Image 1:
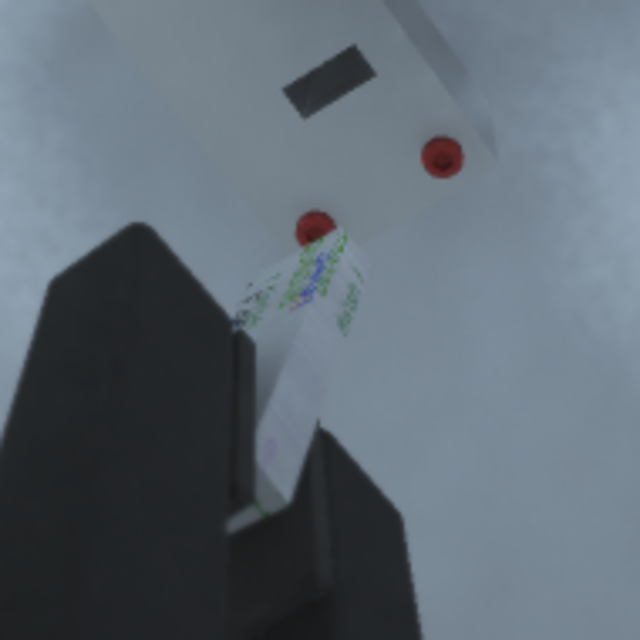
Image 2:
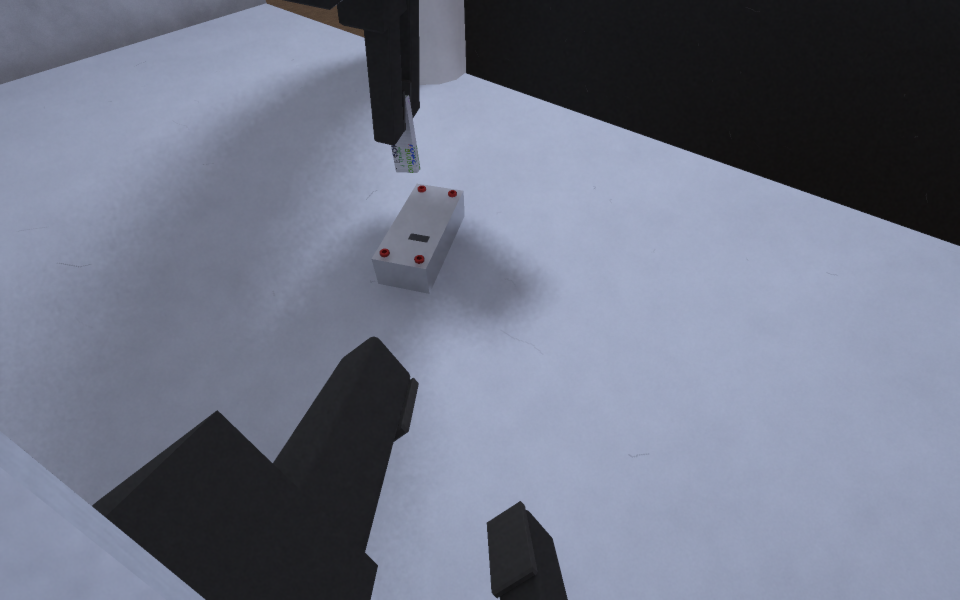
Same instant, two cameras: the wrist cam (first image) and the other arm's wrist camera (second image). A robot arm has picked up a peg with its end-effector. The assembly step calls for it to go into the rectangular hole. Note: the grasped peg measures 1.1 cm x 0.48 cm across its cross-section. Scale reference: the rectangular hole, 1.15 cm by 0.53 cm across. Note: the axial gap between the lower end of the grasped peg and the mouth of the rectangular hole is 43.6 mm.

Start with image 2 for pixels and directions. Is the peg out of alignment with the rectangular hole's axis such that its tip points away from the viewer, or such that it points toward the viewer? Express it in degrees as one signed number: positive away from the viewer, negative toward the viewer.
-10
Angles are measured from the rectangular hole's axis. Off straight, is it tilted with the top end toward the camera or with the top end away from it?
Top away
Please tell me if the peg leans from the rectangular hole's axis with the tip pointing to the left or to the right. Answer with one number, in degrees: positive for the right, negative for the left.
1
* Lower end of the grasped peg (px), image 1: (310, 271)
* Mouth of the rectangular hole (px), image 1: (328, 82)
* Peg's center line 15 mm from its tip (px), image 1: (273, 357)
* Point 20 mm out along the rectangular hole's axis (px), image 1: (322, 155)
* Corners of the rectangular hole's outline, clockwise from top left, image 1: (280, 89), (354, 43), (377, 75), (304, 120)
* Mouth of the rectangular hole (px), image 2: (419, 237)
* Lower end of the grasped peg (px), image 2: (408, 170)
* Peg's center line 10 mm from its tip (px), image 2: (404, 150)
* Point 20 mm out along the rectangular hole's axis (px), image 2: (414, 209)
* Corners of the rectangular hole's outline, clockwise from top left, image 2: (411, 233), (430, 236), (427, 242), (407, 239)
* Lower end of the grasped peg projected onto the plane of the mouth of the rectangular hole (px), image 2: (418, 237)
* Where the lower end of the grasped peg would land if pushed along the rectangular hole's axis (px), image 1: (327, 82)
